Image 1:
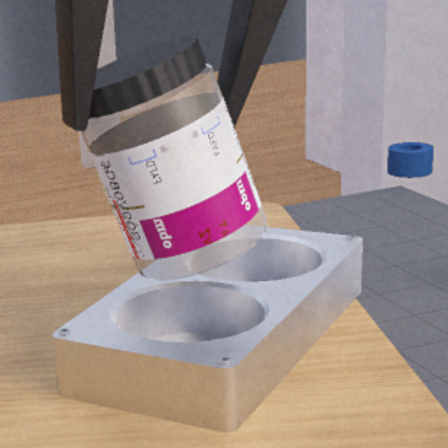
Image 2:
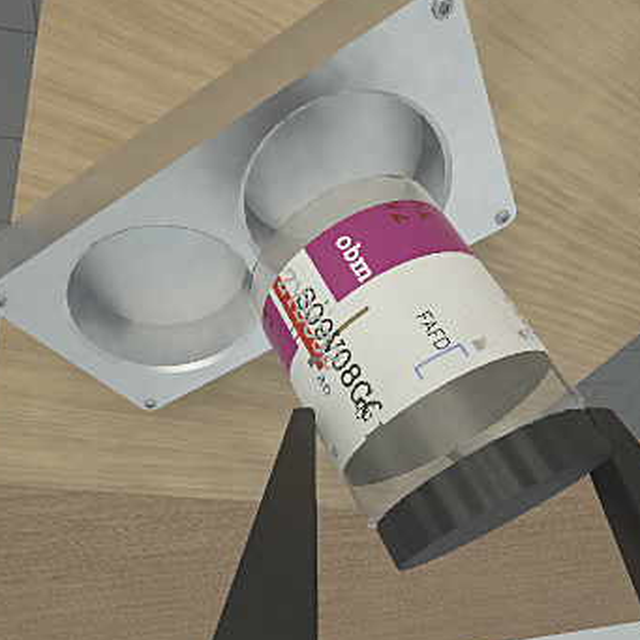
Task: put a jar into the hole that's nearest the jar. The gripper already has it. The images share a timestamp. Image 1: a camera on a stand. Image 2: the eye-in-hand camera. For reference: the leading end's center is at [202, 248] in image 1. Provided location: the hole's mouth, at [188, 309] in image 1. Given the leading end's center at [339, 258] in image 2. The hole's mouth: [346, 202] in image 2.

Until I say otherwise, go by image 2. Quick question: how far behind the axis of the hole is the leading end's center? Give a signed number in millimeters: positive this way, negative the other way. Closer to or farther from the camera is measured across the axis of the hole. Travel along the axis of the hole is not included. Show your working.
Image 2: leading end at [339, 258], hole at [346, 202]
Image 1: leading end at [202, 248], hole at [188, 309]
Let g be the gap along the axis, d the offset away from image 2's camera, and s the offset to the right in image 2
s ≈ -8.3 mm
In image 2 it looks 14.1 mm out along the axis: 0.6 g + 0.8 d + 0.03 s = 14.1
In image 1 it looks 27.9 mm out along the axis: 0.92 g + 0.22 d - 0.31 s = 27.9
Solving: g = 28.3 mm, d = -3.3 mm
Answer: -3.3
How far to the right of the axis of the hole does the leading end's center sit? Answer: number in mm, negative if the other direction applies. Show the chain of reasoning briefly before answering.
Leading end at [339, 258], hole at [346, 202]
Gap along the axis ≈ 28.2 mm
Pushed straight in, it lands at [321, 205]
Its miss has a component of 24.6 px to the left
Scale that way ≈ 2.97 px/mm
Offset = 24.6 / 2.97 = 8.3 mm
Answer: -8.3
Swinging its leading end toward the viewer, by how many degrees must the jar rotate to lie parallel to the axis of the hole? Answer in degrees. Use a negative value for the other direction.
-14
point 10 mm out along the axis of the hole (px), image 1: [188, 289]
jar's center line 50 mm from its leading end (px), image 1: [165, 151]
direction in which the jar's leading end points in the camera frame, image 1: [0.39, 0.87, 0.32]
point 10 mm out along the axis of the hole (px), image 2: [353, 220]
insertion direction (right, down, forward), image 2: [-0.19, -0.81, 0.56]
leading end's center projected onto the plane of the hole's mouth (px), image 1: [204, 304]
